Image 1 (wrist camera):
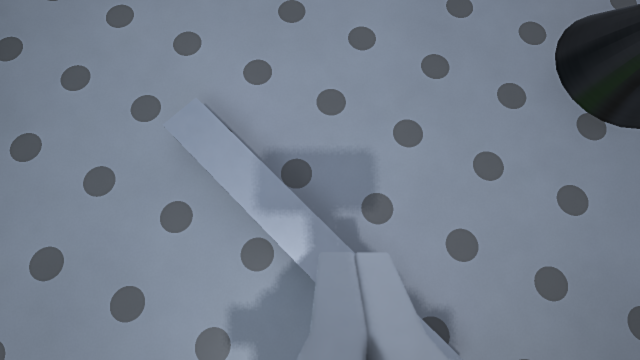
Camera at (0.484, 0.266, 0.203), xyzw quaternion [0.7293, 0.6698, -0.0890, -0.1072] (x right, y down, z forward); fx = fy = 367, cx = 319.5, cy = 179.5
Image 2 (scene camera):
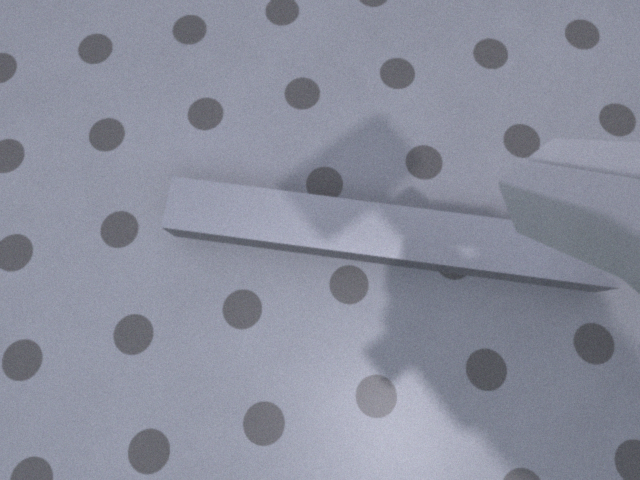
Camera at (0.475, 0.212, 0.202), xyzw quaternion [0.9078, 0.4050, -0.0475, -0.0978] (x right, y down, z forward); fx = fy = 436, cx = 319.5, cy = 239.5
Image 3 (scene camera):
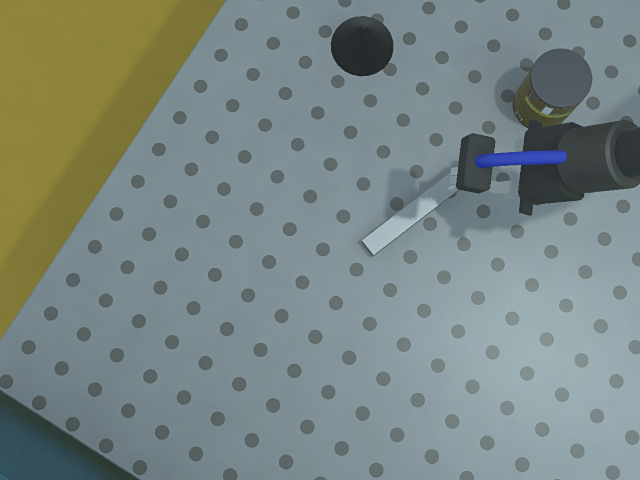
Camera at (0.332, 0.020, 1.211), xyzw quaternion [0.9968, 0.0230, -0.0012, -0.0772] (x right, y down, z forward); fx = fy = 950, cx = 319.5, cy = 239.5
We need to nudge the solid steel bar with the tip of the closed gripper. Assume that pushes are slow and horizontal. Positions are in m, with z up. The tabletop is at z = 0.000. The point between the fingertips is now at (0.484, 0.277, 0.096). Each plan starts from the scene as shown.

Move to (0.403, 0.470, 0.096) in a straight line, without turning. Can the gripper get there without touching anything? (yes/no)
yes

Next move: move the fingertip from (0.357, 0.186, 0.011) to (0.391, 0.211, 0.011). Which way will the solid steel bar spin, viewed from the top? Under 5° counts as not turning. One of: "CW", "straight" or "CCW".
straight

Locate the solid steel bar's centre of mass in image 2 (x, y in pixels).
(386, 235)

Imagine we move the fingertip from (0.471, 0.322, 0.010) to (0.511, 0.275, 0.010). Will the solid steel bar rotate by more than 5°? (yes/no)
yes

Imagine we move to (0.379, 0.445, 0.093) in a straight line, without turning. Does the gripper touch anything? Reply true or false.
false

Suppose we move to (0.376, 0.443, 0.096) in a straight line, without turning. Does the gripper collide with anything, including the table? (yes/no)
no

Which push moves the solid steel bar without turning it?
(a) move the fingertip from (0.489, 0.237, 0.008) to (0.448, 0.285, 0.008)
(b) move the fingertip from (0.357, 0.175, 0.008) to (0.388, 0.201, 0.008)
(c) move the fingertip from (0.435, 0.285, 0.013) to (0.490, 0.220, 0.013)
(b)

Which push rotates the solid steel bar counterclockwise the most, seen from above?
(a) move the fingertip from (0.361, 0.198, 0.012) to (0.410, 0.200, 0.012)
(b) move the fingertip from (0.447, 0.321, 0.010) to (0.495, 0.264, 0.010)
(a)
